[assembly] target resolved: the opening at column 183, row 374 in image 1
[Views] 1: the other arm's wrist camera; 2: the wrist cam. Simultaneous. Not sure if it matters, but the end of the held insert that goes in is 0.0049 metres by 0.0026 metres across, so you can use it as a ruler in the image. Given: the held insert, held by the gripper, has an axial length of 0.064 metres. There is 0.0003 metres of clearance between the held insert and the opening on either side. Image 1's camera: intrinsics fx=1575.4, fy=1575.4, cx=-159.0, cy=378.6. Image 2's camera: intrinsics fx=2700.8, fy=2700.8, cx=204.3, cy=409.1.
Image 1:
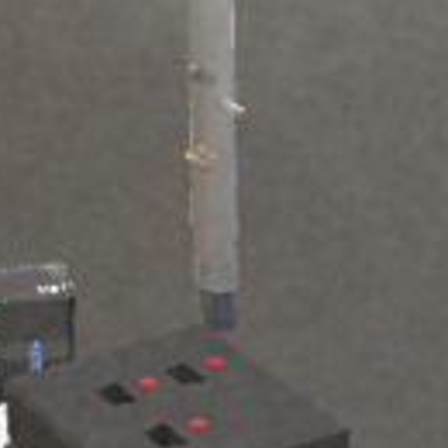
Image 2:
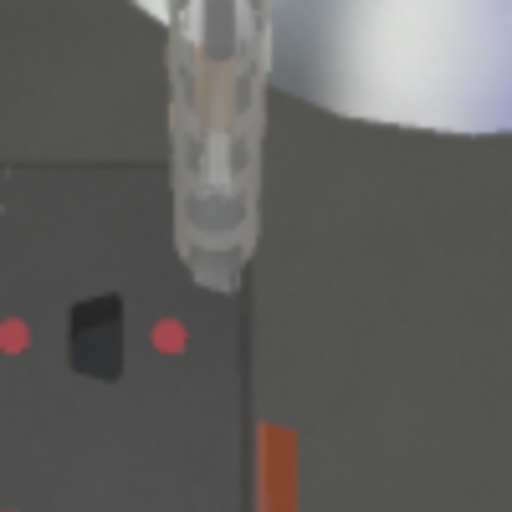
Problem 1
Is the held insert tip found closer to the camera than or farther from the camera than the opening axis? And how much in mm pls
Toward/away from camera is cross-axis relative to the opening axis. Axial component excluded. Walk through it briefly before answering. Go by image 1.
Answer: Image 1: tip at (216, 324), opening at (183, 374)
Image 2: tip at (215, 254), opening at (94, 337)
Let g be the gap along the axis, d the offset away from image 1's camera, and s the offset to the right in image 1
s ≈ 4.0 mm
In image 1 it looks 6.0 mm out along the axis: 0.88 g + 0.48 d - 0.01 s = 6.0
In image 2 it looks 7.7 mm across the axis (right is positive): 0.63 d + 0.78 s = 7.7
Solving: g = 2.9 mm, d = 7.3 mm
=> 7.3 mm farther
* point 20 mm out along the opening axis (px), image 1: (179, 222)
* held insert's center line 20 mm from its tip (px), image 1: (213, 173)
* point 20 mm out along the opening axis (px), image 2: (80, 234)
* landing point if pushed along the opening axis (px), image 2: (214, 269)
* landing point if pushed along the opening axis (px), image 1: (216, 345)
